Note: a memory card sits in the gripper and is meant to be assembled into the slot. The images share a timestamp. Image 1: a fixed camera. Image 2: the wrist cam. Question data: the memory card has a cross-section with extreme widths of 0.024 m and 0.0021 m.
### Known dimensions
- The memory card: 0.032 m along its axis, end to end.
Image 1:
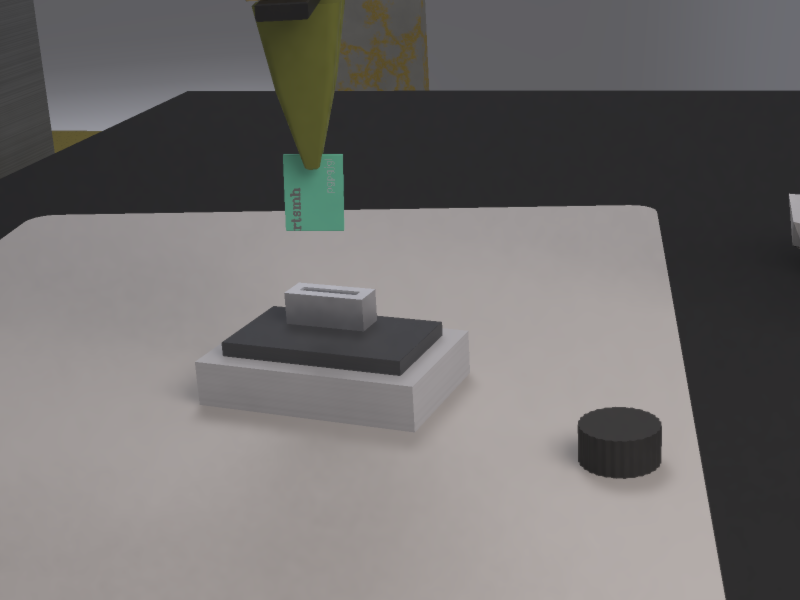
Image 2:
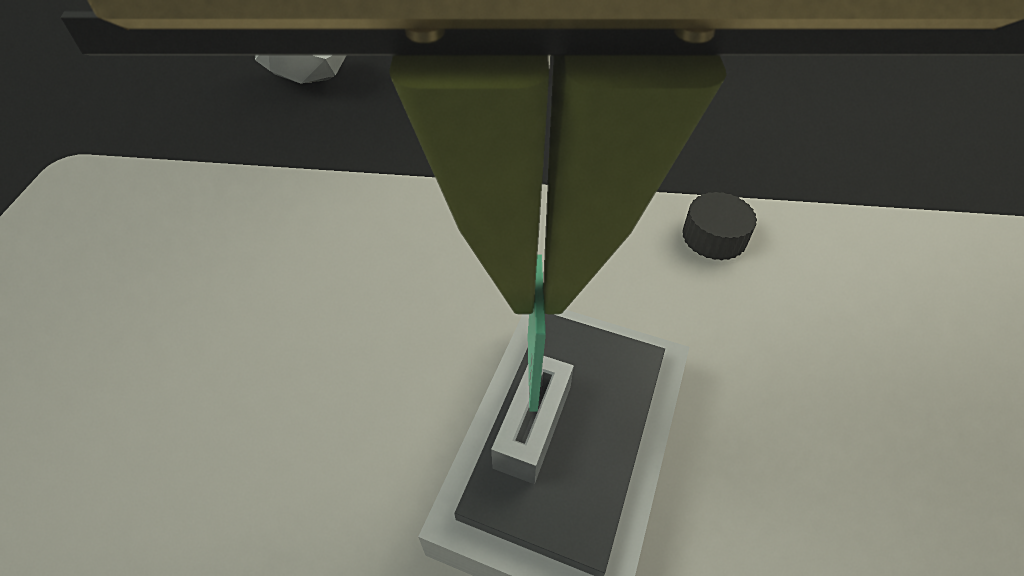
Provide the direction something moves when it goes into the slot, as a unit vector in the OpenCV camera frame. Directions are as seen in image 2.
[0.00, 0.63, 0.77]
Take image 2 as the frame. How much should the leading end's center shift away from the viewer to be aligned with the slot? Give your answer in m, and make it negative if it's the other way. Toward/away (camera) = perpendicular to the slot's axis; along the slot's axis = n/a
0.0043
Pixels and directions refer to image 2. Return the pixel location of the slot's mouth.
(534, 405)
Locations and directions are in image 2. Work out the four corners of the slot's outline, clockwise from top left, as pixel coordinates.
(543, 370), (552, 373), (524, 442), (515, 439)
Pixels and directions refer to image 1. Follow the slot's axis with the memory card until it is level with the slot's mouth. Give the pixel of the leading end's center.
(319, 290)
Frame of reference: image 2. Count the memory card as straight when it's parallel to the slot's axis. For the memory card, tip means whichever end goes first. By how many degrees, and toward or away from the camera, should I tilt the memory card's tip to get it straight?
3 degrees, away from the camera.
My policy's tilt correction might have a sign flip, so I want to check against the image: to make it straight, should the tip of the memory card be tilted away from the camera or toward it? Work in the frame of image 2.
The tip should be tilted away from the camera.
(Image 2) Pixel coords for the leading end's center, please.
(532, 371)
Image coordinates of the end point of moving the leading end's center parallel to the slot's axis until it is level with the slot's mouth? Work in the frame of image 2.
(530, 418)
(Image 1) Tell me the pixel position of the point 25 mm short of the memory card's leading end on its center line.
(313, 171)
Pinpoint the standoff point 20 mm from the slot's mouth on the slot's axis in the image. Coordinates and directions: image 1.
(326, 245)
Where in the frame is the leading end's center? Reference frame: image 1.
(315, 230)
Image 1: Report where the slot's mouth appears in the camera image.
(329, 290)
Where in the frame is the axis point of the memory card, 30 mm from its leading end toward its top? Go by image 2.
(538, 297)
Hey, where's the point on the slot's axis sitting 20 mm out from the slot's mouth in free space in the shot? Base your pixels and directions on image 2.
(536, 370)
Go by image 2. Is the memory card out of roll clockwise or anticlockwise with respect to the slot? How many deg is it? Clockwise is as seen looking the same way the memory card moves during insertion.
anticlockwise, 21 degrees
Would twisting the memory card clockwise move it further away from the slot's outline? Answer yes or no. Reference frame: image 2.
No
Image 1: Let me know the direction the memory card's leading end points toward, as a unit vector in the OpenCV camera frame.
[0.01, 0.93, 0.36]
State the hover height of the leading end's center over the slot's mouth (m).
0.0262 m
